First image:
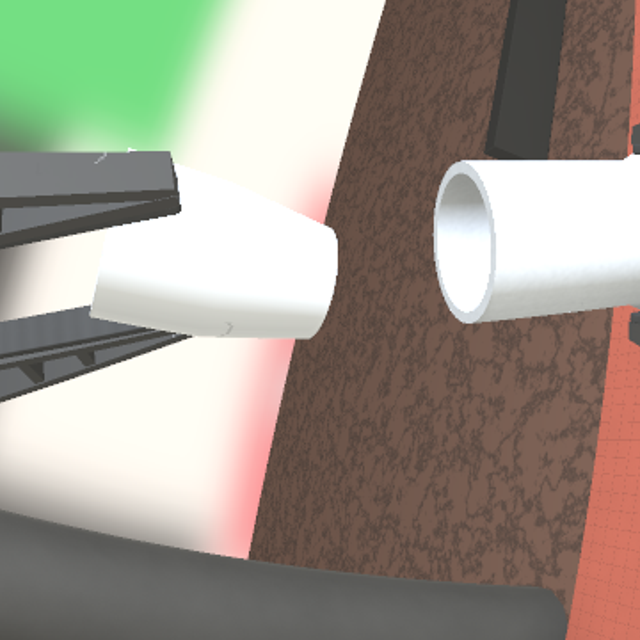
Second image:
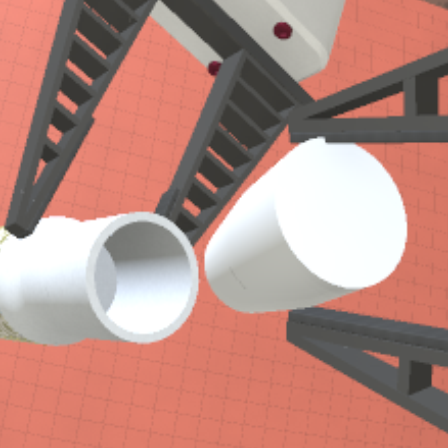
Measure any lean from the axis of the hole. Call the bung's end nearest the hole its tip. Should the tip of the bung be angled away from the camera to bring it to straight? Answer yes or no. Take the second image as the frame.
no
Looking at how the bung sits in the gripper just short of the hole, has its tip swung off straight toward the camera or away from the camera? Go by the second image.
Its tip has swung 9.5° away from the camera.
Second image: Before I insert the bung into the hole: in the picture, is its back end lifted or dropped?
Lifted
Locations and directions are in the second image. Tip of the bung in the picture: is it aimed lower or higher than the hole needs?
lower
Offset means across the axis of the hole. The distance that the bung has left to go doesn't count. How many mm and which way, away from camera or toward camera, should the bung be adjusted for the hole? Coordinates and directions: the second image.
5 mm toward the camera.
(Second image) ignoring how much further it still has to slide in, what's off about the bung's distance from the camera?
it's too far
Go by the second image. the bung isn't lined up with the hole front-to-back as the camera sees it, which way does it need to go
forward, toward the camera
